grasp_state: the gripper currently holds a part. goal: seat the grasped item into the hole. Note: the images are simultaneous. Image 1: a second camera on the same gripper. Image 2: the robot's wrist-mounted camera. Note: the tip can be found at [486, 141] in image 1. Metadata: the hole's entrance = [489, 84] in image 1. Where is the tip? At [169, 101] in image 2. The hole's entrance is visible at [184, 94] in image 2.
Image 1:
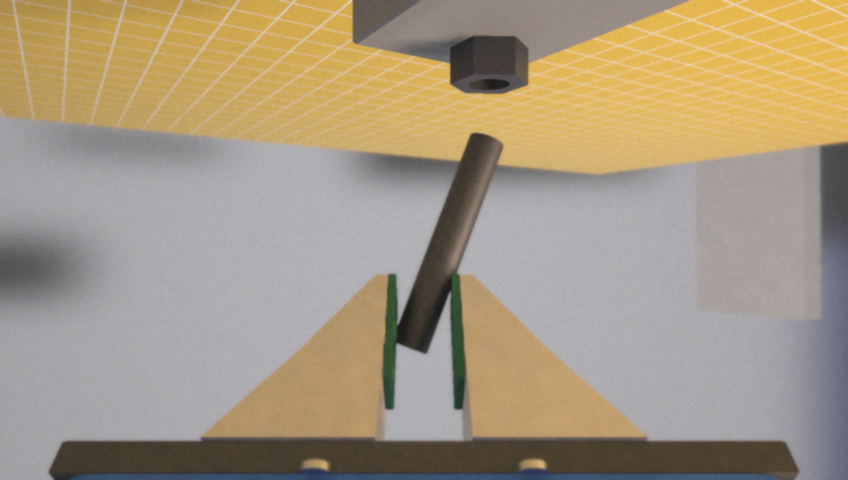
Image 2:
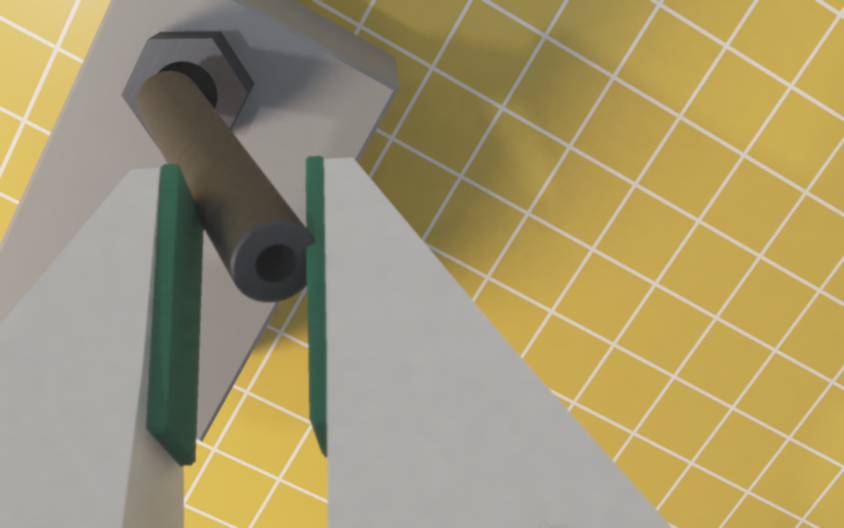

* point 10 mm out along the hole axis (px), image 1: [489, 127]
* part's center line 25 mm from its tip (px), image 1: [450, 238]
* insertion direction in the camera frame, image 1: [0.00, -1.00, 0.01]
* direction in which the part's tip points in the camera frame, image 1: [0.35, -0.92, 0.15]
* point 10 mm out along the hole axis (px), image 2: [171, 107]
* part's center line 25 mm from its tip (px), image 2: [211, 165]
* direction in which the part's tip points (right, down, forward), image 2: [-0.40, -0.42, 0.81]
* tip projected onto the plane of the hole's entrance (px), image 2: [186, 85]
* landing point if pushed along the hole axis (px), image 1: [486, 86]
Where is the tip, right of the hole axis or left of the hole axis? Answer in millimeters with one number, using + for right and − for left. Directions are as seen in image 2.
0.4
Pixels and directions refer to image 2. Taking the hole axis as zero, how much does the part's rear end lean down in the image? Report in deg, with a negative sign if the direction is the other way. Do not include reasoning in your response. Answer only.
7
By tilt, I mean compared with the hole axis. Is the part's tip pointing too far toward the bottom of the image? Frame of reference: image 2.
No
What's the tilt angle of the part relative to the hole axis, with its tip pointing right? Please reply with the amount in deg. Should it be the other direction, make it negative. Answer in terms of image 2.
-21
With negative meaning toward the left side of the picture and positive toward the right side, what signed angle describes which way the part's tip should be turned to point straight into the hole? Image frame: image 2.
+21°
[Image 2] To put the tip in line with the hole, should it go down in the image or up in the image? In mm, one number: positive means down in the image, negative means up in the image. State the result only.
1.3
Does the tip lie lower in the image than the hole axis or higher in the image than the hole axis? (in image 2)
higher
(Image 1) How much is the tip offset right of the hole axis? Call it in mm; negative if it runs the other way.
-0.6
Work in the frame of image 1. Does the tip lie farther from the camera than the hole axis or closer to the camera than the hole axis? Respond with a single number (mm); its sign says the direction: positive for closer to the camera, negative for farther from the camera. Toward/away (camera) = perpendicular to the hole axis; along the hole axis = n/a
-1.2
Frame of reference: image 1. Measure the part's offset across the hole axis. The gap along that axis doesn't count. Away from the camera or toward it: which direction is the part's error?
Away from the camera.
